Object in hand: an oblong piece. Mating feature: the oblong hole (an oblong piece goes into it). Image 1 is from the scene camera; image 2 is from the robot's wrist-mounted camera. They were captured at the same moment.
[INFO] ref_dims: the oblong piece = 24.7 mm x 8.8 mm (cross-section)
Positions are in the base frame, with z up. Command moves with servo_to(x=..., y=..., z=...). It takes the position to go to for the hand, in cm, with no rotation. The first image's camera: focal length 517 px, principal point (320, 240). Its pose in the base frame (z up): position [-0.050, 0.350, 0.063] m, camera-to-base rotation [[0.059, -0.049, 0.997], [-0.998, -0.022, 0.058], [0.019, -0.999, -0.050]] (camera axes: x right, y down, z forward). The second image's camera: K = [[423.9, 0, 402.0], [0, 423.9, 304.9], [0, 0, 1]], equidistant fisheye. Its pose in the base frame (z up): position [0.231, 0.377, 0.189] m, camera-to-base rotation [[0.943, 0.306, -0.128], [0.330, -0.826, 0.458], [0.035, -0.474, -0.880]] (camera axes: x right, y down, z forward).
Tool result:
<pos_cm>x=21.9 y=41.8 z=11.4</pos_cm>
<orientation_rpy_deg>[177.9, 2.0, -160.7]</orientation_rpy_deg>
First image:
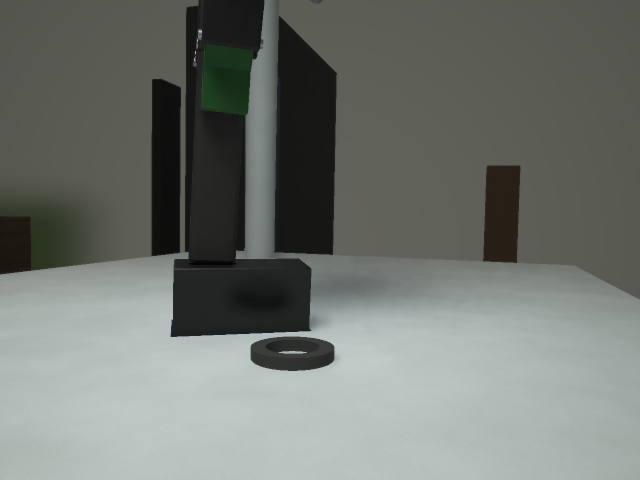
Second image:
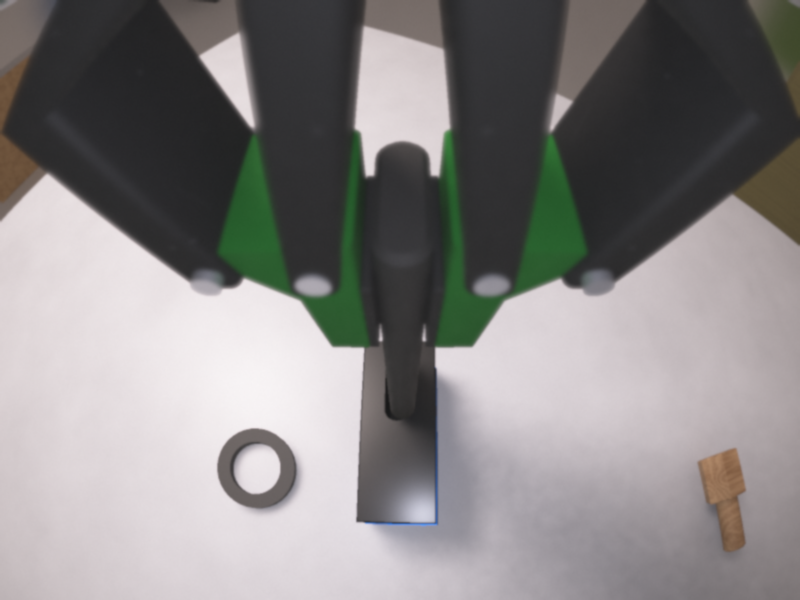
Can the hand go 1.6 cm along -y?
servo_to(x=21.9, y=40.2, z=11.4)
